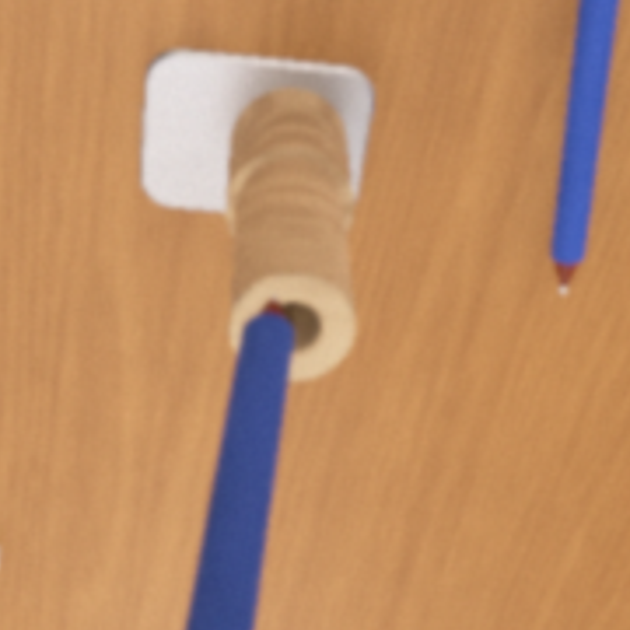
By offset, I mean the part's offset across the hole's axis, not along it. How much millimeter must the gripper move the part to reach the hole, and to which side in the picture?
2.8 mm to the right
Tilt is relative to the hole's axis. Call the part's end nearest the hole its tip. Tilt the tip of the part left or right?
Left
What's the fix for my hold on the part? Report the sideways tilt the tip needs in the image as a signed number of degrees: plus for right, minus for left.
-5°
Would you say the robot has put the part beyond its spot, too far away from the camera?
No
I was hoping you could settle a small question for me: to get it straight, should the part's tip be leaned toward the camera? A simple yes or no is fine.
No
